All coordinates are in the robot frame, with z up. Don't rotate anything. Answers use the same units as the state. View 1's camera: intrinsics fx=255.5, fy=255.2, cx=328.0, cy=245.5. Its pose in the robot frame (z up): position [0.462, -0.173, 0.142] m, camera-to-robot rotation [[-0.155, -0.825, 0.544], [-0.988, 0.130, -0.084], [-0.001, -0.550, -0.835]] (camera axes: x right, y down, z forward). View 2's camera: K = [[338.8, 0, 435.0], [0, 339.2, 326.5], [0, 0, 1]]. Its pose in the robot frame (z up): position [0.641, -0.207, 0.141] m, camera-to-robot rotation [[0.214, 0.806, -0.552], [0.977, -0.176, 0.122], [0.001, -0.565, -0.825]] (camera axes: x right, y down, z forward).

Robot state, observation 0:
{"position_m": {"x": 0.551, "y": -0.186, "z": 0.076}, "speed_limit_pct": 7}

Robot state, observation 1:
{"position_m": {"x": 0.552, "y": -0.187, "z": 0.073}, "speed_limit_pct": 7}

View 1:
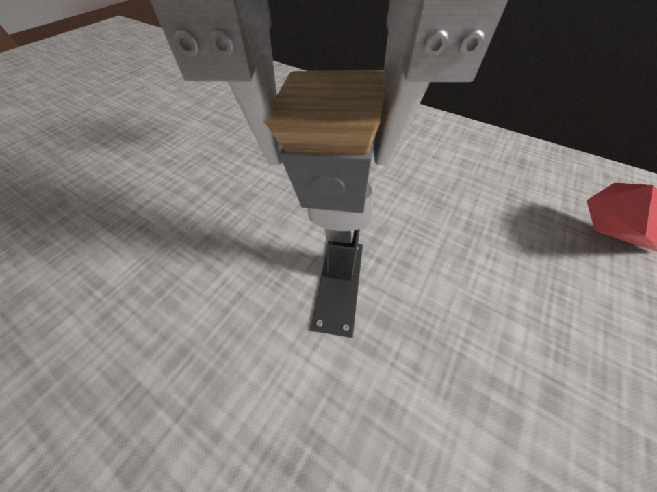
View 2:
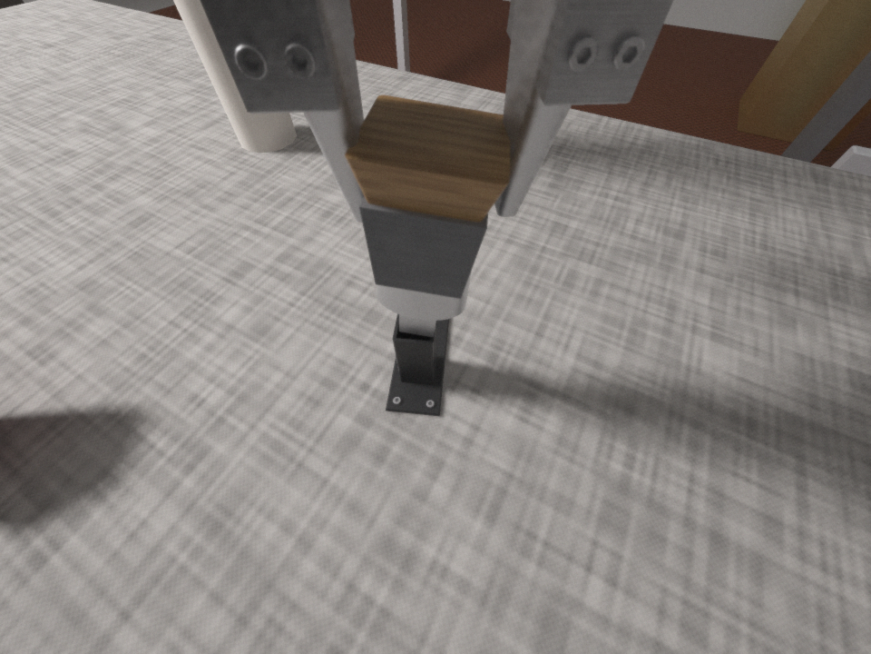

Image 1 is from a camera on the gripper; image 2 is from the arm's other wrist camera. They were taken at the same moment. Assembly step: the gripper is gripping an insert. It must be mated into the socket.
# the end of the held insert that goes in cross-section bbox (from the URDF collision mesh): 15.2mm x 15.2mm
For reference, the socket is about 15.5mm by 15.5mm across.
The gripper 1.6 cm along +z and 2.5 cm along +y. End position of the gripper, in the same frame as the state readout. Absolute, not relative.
{"x": 0.552, "y": -0.162, "z": 0.089}

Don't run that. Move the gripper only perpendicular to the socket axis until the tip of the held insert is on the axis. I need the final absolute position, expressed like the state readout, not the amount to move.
{"x": 0.551, "y": -0.189, "z": 0.073}

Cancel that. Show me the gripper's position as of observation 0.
{"x": 0.551, "y": -0.186, "z": 0.076}

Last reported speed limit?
7%
